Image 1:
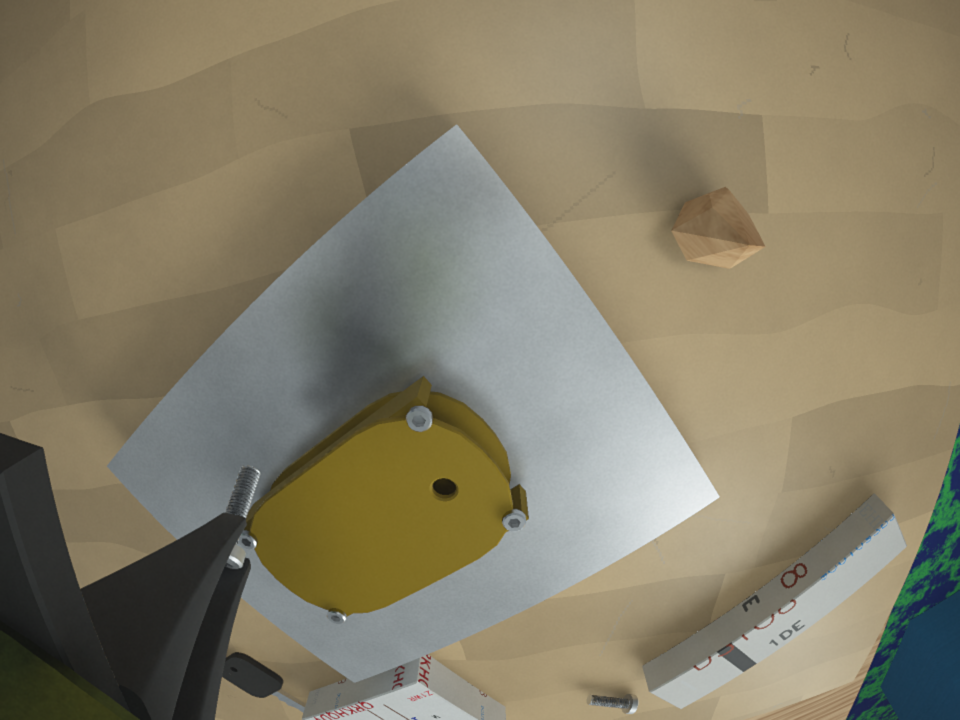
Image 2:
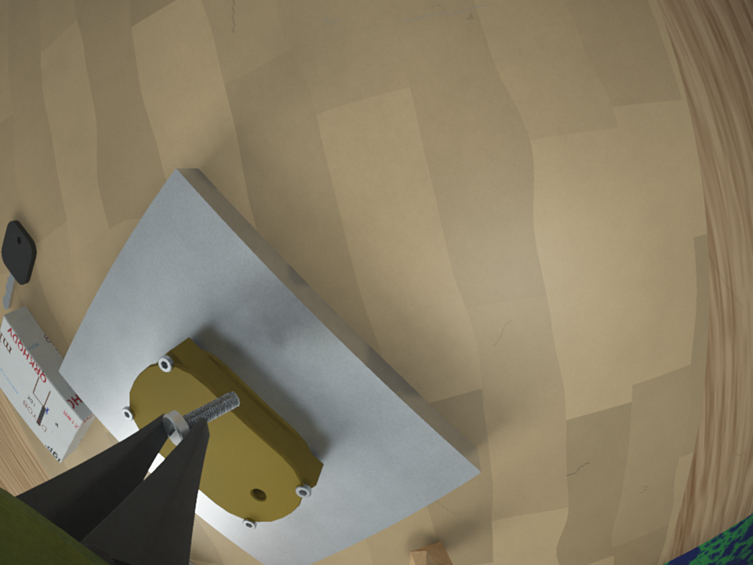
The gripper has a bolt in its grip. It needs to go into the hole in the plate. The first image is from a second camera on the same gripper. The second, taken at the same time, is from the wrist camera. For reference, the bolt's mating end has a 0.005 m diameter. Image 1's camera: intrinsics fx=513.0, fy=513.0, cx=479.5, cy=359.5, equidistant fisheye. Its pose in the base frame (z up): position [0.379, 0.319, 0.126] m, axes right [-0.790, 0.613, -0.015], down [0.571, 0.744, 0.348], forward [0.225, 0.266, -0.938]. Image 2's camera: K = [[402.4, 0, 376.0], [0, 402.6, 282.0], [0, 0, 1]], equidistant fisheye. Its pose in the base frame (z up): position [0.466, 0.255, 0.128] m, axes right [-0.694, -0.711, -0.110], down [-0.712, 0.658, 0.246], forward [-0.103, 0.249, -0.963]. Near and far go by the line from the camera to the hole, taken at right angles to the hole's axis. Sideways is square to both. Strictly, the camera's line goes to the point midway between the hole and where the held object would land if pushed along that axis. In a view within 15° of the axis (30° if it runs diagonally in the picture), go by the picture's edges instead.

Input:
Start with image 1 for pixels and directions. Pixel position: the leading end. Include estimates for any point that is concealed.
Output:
[250, 470]
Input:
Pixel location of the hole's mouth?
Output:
[444, 489]
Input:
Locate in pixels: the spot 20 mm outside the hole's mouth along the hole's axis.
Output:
[436, 547]
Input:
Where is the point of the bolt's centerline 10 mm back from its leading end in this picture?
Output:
[237, 508]
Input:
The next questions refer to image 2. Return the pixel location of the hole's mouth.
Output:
[258, 495]
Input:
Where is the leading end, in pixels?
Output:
[234, 398]
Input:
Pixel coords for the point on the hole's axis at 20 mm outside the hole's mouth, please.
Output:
[238, 534]
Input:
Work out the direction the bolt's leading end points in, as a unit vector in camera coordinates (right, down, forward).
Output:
[0.52, -0.21, 0.83]
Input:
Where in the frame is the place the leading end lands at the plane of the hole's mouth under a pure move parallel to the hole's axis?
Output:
[241, 390]
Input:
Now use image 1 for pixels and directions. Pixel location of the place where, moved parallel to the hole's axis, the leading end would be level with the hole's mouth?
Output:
[259, 459]
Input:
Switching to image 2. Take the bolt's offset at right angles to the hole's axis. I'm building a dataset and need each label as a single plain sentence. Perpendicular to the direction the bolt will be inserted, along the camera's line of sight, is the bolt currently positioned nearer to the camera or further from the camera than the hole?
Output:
It is positioned nearer to the camera.
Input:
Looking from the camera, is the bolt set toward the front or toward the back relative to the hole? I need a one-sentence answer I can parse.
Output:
It is set toward the front.
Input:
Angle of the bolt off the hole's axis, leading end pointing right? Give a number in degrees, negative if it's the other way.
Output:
21
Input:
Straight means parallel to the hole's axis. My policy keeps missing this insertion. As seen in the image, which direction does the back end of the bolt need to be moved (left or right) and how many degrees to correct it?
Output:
Right, 21 degrees
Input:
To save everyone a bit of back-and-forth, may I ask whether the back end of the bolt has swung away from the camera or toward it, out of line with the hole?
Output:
Away
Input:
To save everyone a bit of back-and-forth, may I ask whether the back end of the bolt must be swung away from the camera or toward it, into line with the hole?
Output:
Toward
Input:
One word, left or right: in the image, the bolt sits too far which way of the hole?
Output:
left
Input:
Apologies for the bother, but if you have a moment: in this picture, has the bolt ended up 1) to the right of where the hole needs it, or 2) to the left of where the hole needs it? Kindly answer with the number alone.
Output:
2
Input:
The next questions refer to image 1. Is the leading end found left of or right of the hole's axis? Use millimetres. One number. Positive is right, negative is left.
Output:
-42
